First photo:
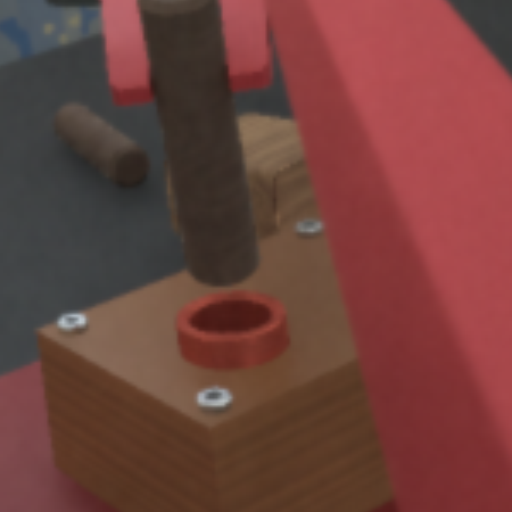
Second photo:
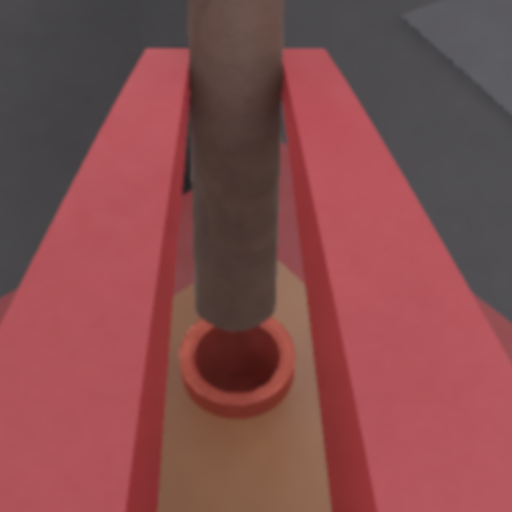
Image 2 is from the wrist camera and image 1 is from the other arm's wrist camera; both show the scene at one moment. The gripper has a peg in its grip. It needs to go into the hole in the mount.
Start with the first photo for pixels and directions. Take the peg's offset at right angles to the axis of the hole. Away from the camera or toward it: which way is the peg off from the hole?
toward

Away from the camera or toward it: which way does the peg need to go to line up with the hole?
away

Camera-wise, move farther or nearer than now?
Farther

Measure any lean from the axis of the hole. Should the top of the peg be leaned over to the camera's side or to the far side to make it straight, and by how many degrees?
To the far side, 17 degrees.

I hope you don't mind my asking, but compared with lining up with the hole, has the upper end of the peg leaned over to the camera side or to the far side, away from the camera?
Camera side

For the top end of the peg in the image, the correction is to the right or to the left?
right

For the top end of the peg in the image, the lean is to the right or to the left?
left
